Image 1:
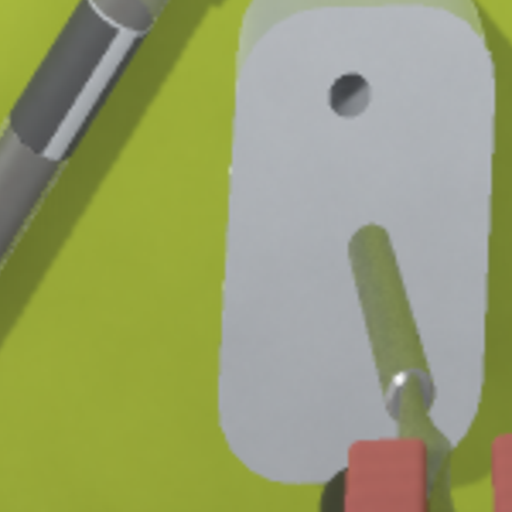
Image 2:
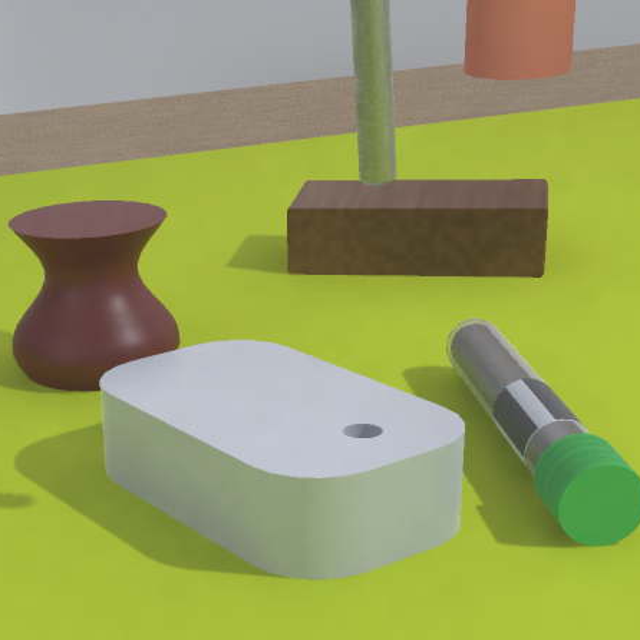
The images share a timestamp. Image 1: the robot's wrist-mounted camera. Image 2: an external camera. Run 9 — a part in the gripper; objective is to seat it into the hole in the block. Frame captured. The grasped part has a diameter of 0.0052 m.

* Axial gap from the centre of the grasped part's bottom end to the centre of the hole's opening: 38.9 mm
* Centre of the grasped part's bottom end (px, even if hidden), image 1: (368, 244)
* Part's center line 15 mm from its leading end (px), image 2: (373, 73)
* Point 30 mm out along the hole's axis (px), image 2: (365, 239)
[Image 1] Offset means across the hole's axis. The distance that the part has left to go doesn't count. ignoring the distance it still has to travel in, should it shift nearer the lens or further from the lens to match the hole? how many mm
further from the lens, 2.6 mm
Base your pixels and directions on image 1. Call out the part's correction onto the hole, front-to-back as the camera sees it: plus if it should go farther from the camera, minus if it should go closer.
+2.6 mm
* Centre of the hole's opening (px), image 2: (362, 430)
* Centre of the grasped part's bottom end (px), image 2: (378, 181)
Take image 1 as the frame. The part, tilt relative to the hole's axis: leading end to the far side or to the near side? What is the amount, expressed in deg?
0 degrees
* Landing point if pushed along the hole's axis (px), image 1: (351, 76)
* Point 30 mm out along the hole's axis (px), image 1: (362, 222)
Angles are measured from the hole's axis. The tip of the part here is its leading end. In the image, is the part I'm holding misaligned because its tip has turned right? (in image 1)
No
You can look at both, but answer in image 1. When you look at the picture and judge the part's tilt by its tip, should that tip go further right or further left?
The tip should go further right.
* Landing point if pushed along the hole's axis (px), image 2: (373, 435)
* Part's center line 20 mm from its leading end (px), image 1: (399, 358)
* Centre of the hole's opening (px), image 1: (350, 95)
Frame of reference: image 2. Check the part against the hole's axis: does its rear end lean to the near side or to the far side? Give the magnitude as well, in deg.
Near side, 5 degrees
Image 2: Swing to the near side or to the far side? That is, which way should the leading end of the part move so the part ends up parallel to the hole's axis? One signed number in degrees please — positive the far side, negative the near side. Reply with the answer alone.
-5
